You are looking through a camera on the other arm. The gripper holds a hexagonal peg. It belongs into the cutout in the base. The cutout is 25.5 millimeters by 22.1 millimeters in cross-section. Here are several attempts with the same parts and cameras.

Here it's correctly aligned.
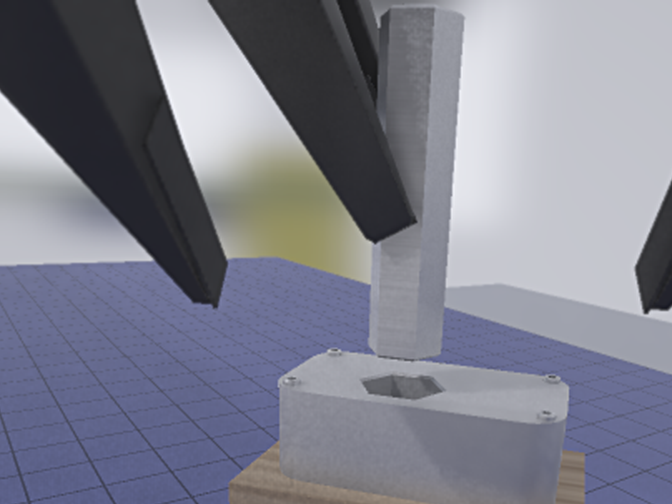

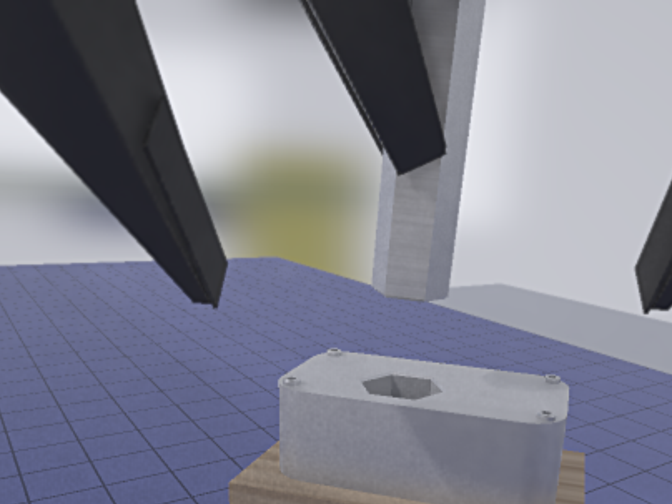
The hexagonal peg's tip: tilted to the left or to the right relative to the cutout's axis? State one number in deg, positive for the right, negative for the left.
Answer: -3.1
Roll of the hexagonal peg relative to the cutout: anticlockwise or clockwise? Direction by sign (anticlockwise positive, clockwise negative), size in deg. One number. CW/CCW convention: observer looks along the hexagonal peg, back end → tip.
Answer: 6.6
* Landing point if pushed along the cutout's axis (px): (404, 387)

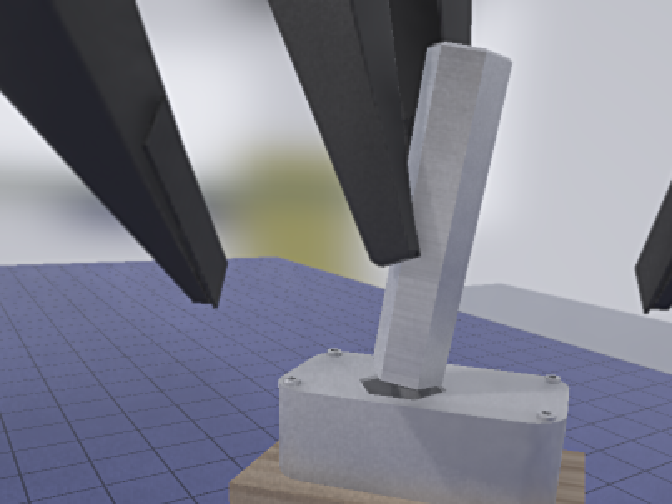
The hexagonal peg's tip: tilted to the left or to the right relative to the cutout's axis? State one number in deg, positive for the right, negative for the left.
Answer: -7.6
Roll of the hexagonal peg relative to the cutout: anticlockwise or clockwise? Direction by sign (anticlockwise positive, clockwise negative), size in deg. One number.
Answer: 1.2
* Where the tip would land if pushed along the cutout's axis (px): (405, 385)

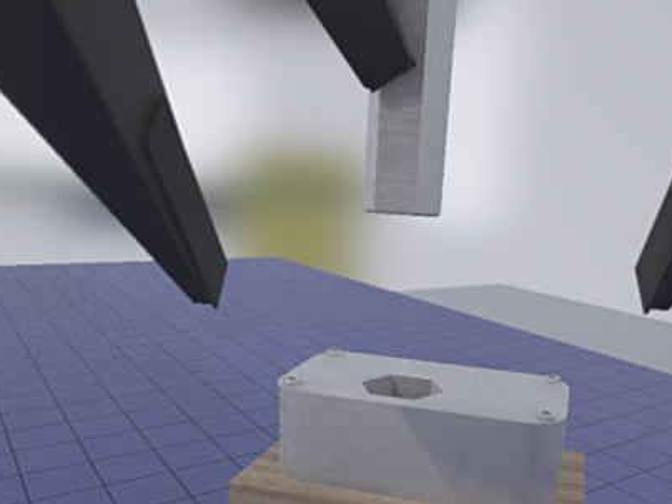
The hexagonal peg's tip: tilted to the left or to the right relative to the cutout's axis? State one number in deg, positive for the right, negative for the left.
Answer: -0.8
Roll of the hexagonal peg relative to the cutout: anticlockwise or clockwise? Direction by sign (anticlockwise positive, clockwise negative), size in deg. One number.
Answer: 3.1
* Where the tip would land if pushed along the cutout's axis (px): (393, 383)

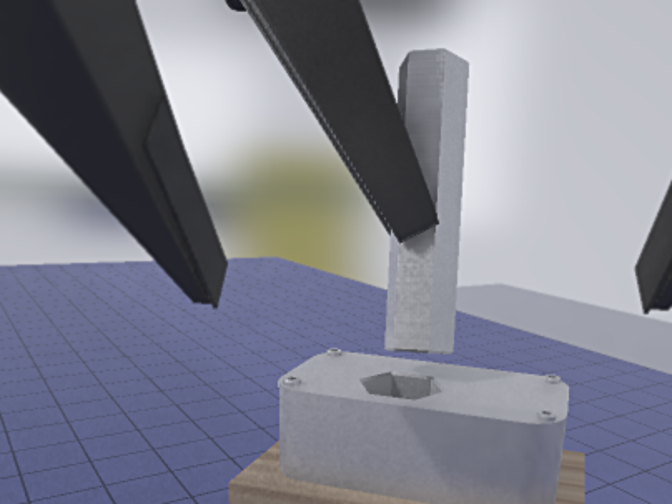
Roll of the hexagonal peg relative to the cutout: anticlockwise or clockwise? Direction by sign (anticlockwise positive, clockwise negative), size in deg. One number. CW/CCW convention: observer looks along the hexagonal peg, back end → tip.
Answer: -0.7
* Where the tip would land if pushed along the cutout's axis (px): (416, 375)

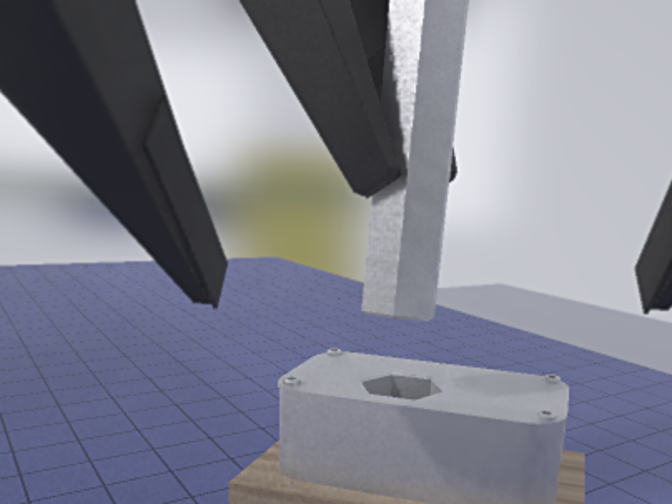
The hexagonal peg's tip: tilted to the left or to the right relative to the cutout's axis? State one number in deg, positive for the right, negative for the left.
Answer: -2.9
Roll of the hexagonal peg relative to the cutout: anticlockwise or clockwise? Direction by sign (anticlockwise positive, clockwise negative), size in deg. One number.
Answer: -22.7
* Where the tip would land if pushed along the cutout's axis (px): (394, 392)

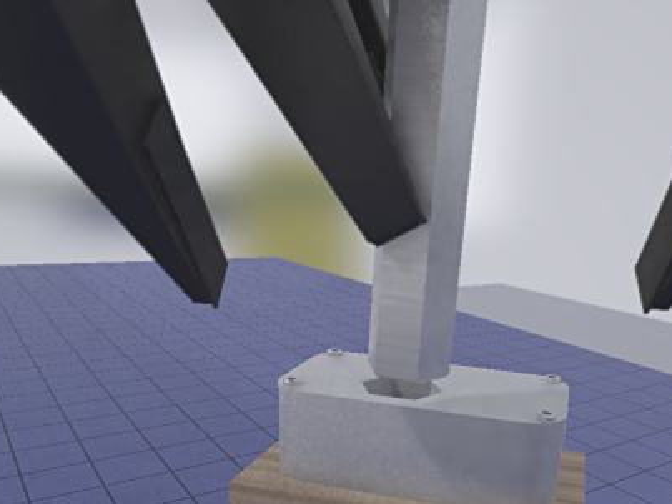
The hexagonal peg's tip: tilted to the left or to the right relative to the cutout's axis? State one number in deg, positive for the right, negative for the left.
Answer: -1.5
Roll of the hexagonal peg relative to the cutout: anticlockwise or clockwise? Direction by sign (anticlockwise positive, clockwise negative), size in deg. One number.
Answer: -3.8
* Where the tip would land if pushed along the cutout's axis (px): (405, 414)

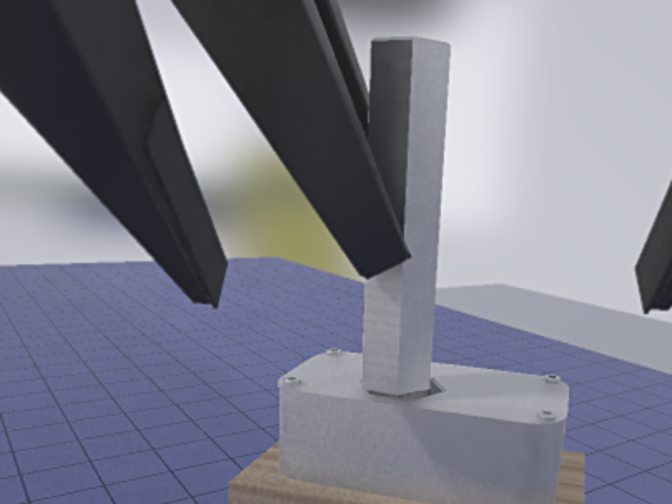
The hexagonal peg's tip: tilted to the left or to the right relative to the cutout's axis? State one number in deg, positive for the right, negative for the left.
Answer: 0.3
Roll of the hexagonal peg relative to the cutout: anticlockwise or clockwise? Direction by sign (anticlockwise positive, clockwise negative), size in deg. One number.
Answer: -11.4
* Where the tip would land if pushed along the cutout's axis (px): (394, 390)
